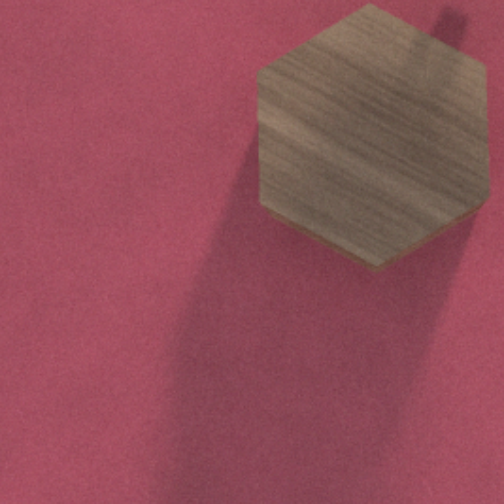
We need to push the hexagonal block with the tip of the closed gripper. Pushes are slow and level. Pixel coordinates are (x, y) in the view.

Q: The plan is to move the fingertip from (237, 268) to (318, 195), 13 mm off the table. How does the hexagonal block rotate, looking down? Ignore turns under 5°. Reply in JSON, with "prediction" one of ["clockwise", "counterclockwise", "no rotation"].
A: {"prediction": "no rotation"}
